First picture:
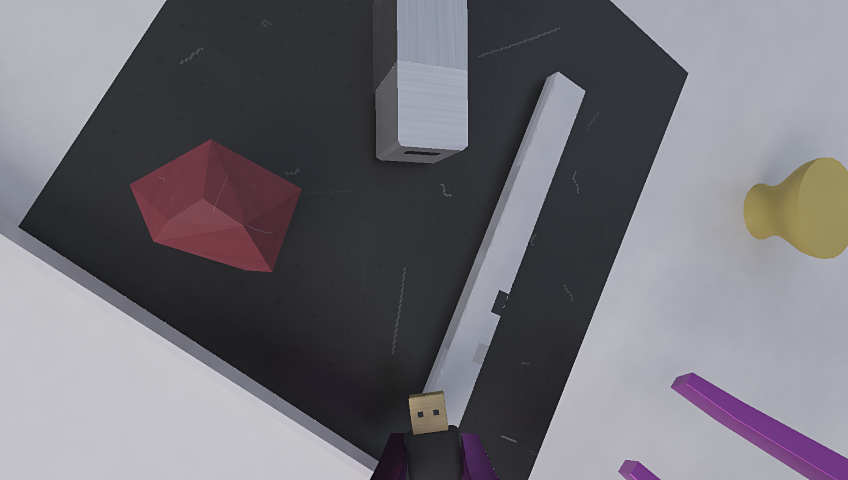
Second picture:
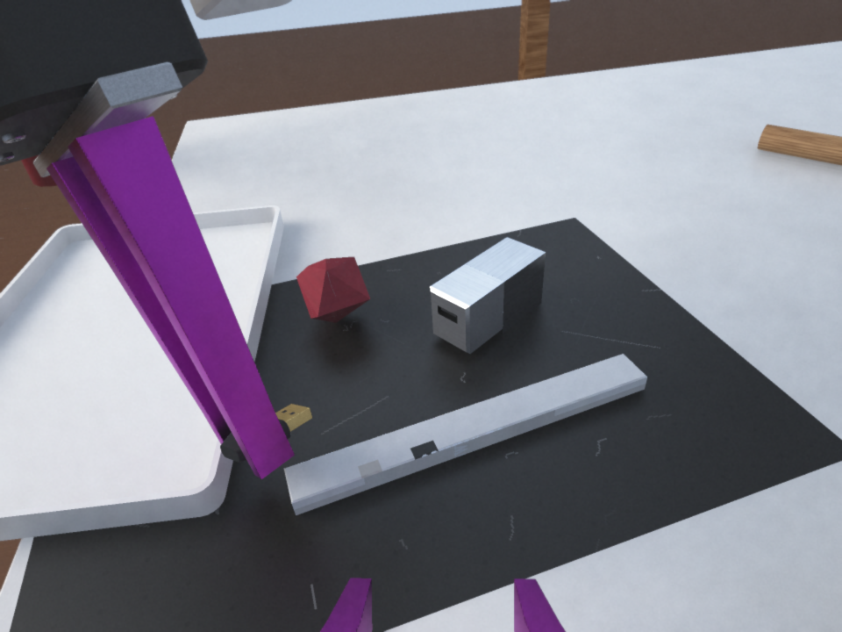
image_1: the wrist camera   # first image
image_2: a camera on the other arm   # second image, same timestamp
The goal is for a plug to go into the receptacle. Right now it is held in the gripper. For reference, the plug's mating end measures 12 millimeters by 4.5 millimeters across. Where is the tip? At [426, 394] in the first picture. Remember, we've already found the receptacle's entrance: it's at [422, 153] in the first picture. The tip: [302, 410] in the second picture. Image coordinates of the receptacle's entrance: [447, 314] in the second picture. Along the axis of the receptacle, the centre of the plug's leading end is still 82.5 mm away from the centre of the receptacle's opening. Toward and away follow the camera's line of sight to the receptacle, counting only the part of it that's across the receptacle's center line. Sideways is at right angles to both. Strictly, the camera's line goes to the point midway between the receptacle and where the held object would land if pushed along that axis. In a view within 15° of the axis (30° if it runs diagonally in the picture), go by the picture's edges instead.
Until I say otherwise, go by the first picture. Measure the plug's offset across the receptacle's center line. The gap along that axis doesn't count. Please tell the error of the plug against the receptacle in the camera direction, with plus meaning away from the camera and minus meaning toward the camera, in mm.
-2 mm

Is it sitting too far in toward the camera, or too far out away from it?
Too far in toward the camera

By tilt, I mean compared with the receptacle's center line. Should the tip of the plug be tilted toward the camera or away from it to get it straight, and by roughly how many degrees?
Toward the camera, 8°

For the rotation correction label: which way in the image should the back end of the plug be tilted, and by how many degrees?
Left, 7°

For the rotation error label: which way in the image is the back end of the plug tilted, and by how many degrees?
Right, 7°

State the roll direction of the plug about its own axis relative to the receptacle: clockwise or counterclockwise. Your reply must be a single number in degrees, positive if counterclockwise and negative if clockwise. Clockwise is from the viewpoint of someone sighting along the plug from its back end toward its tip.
22

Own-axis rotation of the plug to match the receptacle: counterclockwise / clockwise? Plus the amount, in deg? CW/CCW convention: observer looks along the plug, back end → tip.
Clockwise, 22 degrees

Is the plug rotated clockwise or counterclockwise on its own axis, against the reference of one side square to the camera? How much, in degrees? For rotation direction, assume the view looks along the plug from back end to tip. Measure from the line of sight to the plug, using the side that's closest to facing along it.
Counterclockwise, 3 degrees
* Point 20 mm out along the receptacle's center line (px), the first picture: [422, 211]
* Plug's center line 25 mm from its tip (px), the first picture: [436, 471]
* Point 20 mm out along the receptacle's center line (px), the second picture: [417, 335]
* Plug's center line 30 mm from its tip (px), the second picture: [233, 451]
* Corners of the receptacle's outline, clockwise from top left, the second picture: [437, 305], [457, 315], [457, 324], [437, 313]
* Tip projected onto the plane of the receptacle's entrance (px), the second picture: [447, 310]
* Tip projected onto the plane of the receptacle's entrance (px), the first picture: [424, 151]
